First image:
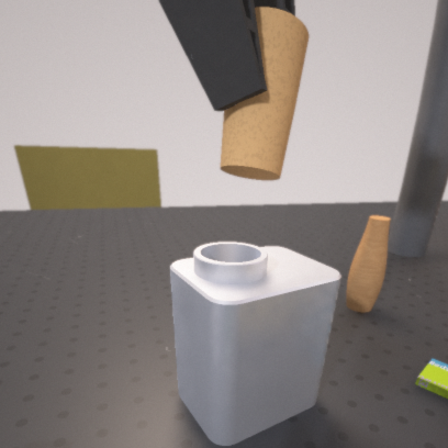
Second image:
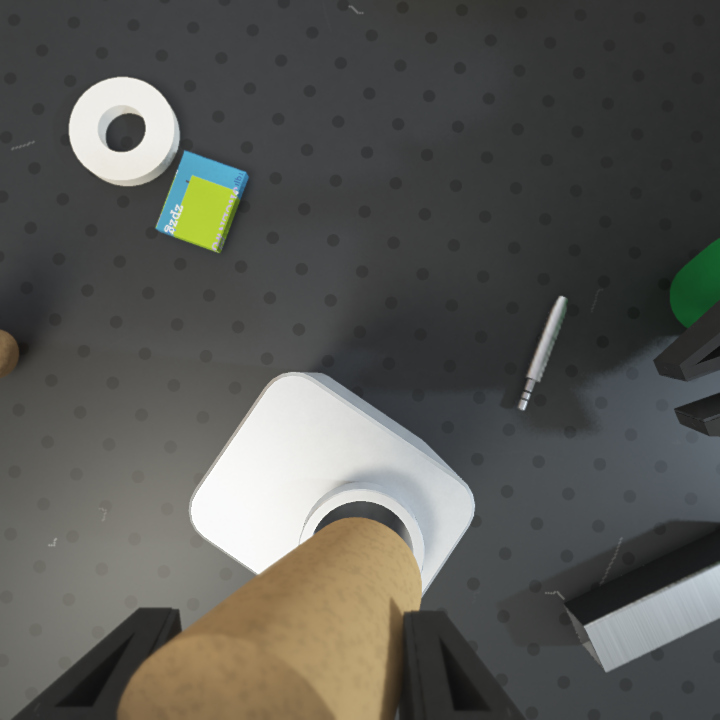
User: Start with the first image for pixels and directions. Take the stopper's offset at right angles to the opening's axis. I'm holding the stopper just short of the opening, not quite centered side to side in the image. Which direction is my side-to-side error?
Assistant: Rightward.

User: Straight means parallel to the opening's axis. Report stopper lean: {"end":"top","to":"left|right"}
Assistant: {"end":"top","to":"right"}

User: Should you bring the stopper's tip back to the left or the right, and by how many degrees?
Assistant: The right, 6°

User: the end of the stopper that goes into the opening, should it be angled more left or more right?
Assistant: right

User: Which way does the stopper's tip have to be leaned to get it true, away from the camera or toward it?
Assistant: Away

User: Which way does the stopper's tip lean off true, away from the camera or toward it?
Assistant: Toward

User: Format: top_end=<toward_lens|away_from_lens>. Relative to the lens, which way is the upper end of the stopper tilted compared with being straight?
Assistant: top_end=away_from_lens

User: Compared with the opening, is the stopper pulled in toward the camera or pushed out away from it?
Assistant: Pulled in

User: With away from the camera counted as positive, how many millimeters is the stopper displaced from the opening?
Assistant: -2 mm
